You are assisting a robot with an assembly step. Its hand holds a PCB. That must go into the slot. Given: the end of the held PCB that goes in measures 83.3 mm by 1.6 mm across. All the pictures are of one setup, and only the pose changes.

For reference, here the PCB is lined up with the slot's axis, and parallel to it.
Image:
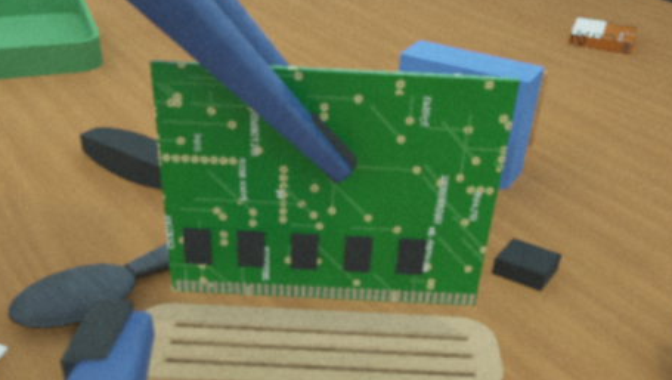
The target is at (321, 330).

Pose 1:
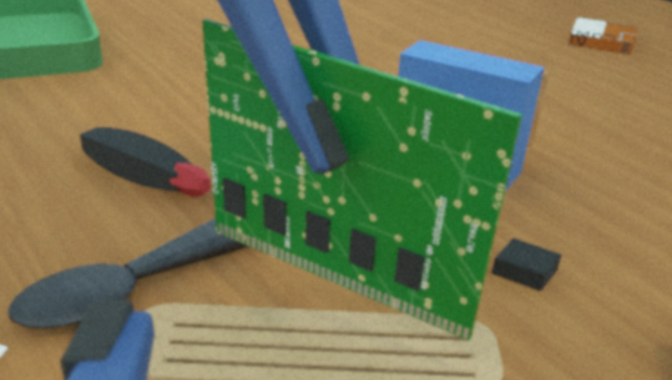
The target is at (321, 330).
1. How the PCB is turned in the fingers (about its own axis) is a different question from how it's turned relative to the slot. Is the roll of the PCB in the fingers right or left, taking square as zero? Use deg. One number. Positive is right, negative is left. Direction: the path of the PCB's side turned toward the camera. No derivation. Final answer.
18
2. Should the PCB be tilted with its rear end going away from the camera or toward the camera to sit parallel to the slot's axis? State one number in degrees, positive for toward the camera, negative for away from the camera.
-4
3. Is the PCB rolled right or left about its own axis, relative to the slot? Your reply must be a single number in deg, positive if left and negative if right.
31
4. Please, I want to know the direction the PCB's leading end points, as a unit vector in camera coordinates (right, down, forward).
[-0.03, 0.72, 0.69]

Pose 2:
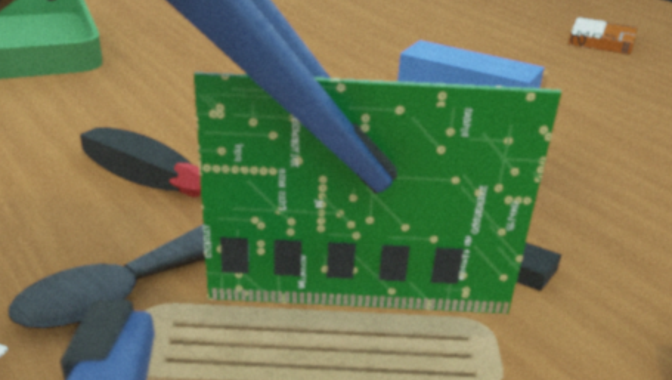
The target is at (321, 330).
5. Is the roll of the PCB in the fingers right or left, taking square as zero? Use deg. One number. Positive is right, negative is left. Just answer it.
0
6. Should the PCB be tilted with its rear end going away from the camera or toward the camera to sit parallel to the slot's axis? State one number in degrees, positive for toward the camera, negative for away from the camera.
0
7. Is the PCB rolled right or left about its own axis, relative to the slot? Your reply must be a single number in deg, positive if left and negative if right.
0
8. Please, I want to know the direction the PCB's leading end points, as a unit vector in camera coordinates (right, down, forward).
[-0.04, 0.77, 0.64]

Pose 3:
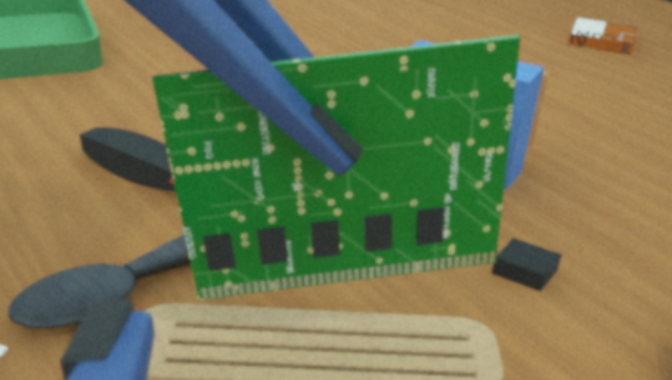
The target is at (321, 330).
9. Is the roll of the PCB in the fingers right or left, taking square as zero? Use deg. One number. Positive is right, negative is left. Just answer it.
23
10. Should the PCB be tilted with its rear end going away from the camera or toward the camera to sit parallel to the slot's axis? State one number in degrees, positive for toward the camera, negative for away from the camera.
-3
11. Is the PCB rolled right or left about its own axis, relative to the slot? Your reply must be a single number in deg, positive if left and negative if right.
-9
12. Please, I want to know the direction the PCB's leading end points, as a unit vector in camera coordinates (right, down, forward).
[0.06, 0.74, 0.67]

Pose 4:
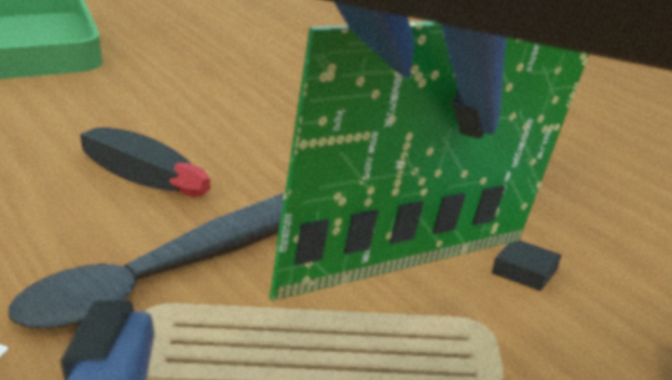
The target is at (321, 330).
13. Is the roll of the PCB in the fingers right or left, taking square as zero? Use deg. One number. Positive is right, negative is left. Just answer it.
-30
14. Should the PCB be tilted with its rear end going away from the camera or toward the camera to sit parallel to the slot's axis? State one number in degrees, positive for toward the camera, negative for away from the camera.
1
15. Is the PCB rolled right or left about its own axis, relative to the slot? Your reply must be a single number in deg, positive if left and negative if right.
-35
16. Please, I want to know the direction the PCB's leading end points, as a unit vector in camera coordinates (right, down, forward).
[-0.16, 0.76, 0.63]

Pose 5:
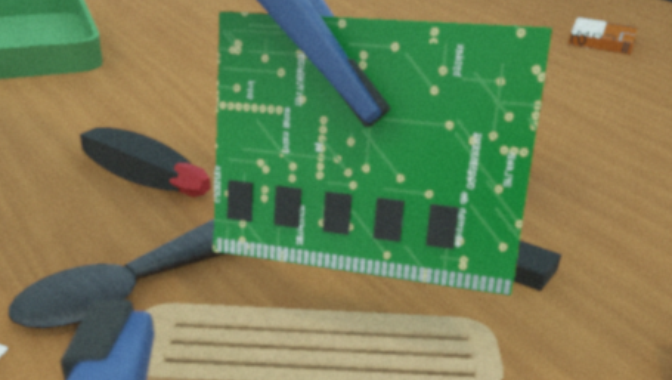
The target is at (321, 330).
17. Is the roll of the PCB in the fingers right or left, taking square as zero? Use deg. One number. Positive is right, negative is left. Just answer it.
0
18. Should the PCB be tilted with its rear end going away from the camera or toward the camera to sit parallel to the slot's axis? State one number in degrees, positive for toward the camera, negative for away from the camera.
20
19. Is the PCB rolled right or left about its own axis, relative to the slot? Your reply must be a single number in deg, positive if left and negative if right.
19
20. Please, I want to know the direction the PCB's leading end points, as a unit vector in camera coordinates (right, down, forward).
[-0.07, 0.94, 0.33]
